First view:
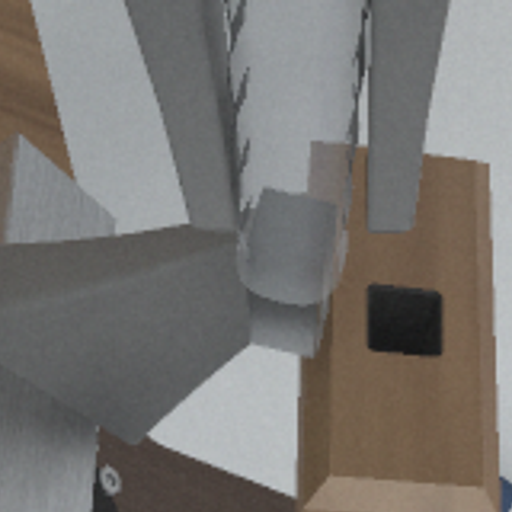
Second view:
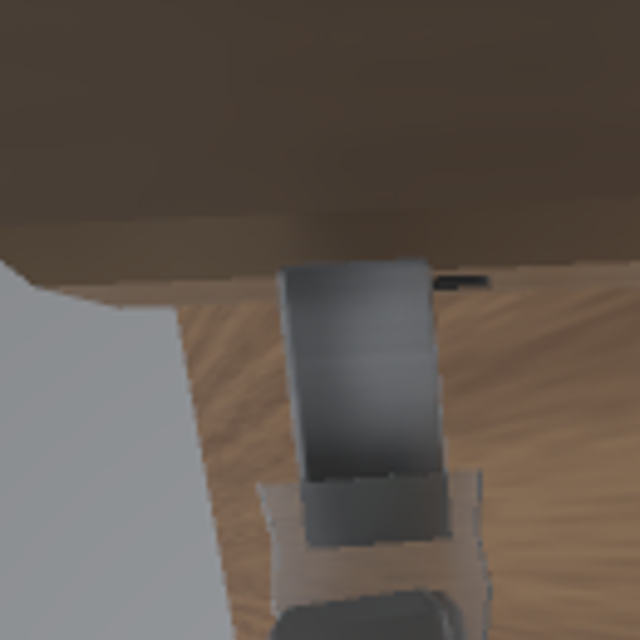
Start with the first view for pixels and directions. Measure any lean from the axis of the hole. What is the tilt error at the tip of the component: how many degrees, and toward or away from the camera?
2° toward the camera
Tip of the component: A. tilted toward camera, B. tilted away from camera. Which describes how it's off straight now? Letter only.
A
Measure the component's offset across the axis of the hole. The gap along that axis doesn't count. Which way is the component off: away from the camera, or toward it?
toward
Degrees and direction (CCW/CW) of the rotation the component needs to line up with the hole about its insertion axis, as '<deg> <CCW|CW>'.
10 CCW
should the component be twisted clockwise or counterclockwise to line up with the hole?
counterclockwise
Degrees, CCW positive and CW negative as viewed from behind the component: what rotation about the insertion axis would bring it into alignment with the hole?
10°
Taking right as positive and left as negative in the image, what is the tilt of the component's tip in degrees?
2°
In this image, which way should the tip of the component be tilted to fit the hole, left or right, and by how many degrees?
Left, 2 degrees
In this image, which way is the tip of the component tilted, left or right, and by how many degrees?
Right, 2 degrees
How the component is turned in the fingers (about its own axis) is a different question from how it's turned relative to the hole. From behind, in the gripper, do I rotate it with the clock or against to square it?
against
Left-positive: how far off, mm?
11 mm
